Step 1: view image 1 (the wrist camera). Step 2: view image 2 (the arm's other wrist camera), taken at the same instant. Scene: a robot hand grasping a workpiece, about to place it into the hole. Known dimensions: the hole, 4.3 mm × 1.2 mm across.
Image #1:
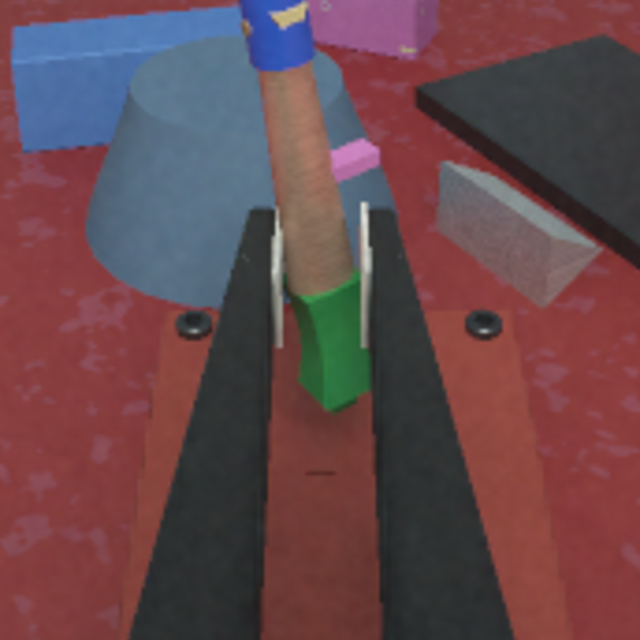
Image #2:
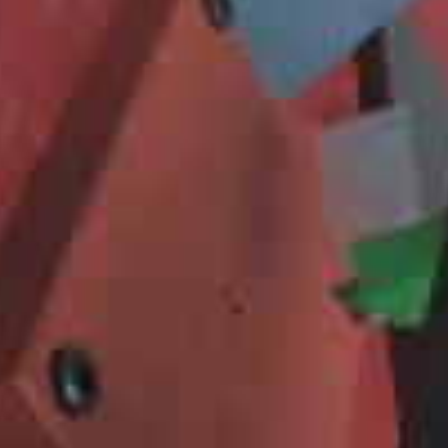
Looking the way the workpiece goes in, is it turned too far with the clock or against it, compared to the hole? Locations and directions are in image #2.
Against it

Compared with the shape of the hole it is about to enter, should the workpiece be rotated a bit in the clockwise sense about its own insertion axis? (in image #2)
Yes

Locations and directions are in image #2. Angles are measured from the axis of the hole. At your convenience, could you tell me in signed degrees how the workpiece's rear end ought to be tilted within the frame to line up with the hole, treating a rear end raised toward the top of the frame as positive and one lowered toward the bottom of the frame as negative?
-7.5°

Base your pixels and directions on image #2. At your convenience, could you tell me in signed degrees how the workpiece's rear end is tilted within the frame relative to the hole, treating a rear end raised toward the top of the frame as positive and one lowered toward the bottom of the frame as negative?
+7.5°

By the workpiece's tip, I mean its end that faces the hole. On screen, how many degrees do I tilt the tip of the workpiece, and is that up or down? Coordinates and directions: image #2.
7.5°, up

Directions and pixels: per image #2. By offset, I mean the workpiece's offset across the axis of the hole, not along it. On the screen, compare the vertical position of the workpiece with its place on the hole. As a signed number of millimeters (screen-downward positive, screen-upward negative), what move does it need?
-2.0 mm

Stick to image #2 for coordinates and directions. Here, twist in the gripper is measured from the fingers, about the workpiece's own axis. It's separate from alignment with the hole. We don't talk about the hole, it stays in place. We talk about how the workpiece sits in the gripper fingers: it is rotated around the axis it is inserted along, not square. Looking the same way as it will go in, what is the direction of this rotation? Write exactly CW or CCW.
CCW

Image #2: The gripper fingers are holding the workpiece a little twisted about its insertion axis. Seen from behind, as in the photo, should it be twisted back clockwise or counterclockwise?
Clockwise

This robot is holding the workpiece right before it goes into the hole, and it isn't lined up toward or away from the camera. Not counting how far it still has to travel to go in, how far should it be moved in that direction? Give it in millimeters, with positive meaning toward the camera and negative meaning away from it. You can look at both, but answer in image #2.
+2.8 mm

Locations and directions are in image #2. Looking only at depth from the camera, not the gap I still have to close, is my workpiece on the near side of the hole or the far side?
It's on the far side.
